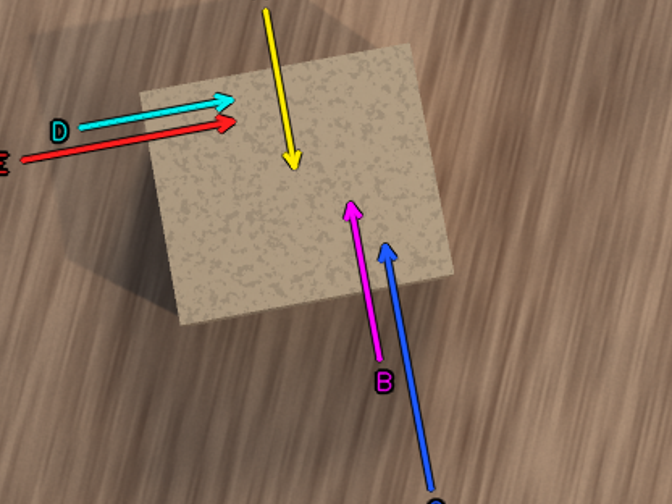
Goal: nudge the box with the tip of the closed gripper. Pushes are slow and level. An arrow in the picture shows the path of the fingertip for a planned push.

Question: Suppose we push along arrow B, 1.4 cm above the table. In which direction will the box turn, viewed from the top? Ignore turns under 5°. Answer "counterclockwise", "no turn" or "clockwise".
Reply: counterclockwise

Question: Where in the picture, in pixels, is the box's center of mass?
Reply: (298, 189)

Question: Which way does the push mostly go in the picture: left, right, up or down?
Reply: up

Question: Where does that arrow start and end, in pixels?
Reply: From (379, 359) to (350, 204)
